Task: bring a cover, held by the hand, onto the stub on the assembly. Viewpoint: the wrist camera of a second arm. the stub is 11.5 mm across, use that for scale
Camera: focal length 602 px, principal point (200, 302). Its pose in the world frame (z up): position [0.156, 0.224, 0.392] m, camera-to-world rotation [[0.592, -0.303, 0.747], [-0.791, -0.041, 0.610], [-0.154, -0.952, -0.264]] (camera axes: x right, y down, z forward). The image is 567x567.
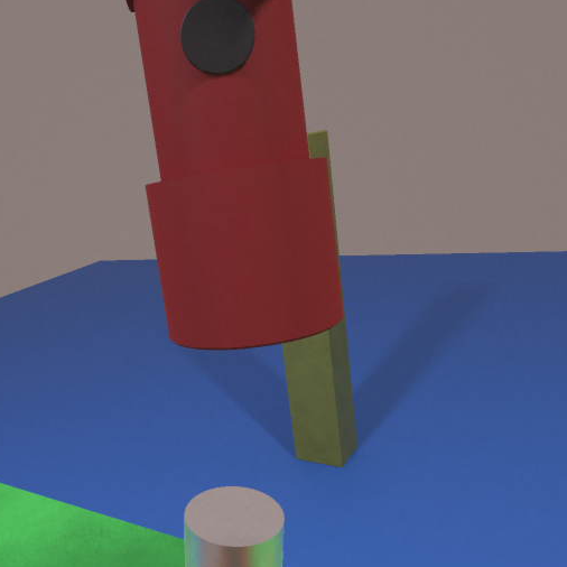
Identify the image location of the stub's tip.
(234, 514)
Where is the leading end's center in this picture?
(255, 325)
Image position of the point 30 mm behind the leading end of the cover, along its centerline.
(219, 57)
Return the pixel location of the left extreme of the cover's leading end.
(170, 336)
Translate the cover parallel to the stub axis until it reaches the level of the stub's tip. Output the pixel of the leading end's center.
(251, 483)
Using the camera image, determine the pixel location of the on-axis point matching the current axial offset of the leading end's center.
(237, 343)
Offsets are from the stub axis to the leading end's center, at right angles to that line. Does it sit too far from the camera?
Yes.
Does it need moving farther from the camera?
No.
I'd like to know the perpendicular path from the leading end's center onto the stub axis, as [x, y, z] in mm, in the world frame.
[-6.5, -1.8, 0.4]
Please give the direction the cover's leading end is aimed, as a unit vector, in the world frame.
[-0.08, -0.05, -1.00]
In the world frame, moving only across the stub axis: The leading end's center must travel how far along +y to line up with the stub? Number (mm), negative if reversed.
-1.8
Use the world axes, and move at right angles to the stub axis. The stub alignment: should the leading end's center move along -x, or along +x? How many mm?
-x, 6.5 mm
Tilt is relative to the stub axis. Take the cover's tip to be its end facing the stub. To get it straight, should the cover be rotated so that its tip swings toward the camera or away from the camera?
Away from the camera
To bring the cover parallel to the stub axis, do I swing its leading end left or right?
left
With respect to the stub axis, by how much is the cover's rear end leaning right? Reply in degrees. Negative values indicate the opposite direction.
-9
